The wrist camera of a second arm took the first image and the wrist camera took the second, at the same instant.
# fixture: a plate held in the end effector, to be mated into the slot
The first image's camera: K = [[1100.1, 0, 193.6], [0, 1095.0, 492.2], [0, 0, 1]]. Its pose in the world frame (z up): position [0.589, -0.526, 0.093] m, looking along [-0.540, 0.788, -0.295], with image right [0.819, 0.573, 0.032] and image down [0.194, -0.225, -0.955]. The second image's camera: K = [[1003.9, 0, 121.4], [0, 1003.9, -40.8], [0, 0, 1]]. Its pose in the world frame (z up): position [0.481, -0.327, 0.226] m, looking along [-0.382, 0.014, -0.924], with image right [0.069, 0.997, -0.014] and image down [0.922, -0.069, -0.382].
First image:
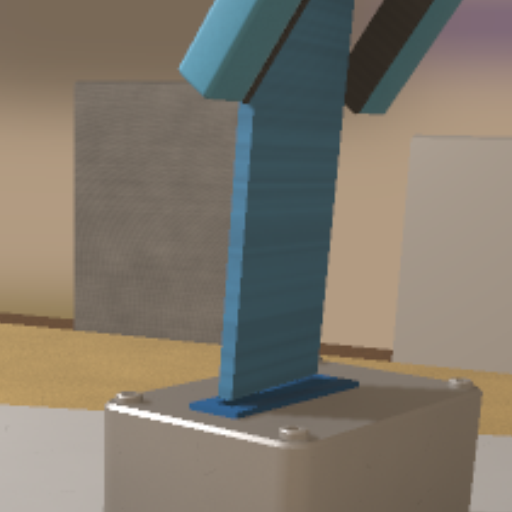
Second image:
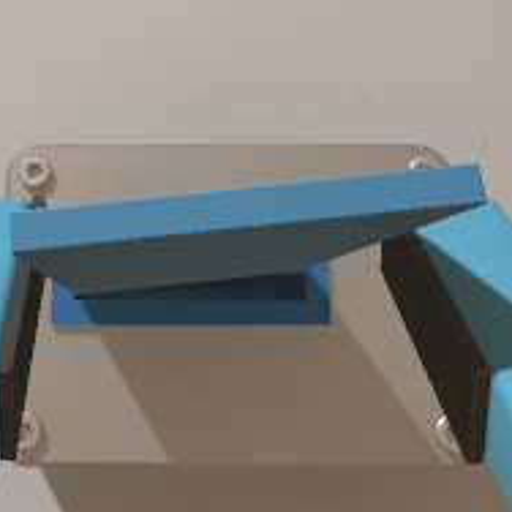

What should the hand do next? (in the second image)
Swing the plate's rear end 2 degrees up in the image, pivoting on its bottom. Twist it 6 degrees clockwise, as seen from its rear end. Move the plate 2.2 mm down in the image. Then push it straight in.
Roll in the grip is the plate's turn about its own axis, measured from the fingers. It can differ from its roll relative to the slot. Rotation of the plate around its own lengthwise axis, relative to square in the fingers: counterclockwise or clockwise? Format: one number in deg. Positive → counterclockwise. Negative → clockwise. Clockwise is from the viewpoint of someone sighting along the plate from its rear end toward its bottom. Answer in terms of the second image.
6
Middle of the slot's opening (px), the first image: [279, 391]
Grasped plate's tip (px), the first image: [270, 385]
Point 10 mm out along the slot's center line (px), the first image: [281, 347]
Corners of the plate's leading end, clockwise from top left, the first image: [217, 398], [304, 371], [317, 374], [231, 401]
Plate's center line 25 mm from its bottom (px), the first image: [280, 272]
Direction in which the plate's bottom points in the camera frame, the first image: [-0.06, 0.95, 0.32]
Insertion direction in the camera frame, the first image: [-0.03, 0.95, 0.30]
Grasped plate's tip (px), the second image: [187, 272]
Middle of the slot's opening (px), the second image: [189, 286]
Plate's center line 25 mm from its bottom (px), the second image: [195, 263]
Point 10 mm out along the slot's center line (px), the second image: [192, 281]
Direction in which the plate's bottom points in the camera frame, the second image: [0.01, 0.35, 0.94]
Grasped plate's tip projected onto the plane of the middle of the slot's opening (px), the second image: [187, 273]
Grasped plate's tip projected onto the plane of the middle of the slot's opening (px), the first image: [270, 390]
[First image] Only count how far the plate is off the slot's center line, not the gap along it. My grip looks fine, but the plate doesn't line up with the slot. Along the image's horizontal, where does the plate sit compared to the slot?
To the left of it.
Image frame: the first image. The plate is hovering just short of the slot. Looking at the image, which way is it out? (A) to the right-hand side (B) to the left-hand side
B
